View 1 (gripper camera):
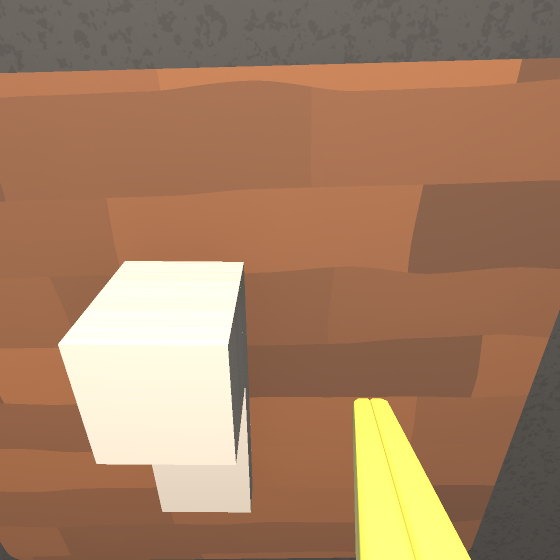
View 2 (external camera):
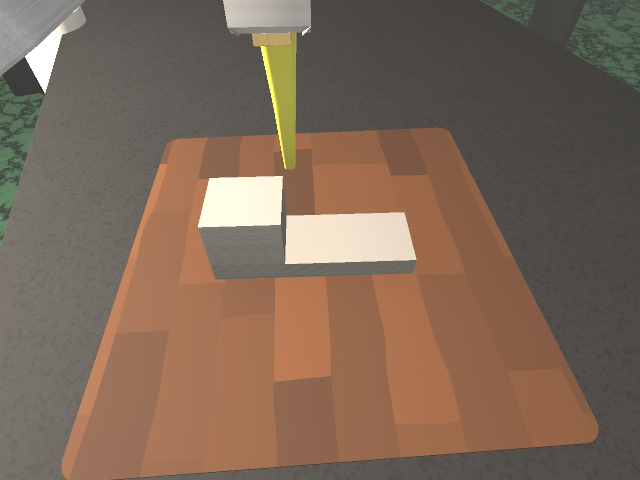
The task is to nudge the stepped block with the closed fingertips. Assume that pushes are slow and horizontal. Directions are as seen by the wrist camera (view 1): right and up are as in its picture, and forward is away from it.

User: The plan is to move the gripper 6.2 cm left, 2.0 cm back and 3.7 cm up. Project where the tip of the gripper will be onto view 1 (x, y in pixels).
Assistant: [181, 303]

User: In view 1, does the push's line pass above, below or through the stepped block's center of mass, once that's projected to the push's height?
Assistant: Above it

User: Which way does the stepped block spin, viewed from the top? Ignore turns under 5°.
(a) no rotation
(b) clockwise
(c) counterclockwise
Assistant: c
